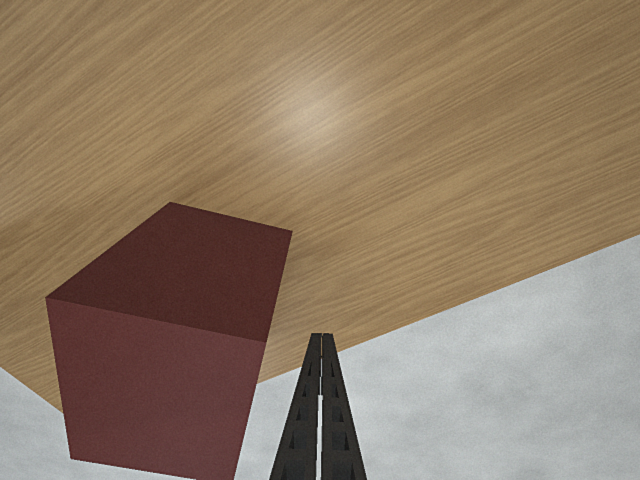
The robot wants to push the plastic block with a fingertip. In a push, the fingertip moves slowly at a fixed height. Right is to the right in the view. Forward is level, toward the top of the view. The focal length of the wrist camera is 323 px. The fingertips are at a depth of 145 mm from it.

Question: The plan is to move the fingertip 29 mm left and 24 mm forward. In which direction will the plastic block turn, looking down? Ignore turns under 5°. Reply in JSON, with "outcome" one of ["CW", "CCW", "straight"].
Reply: {"outcome": "CCW"}

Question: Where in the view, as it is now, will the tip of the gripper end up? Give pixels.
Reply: (253, 298)

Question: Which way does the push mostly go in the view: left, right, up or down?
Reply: left

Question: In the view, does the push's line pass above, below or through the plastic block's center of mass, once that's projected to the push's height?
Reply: Above it
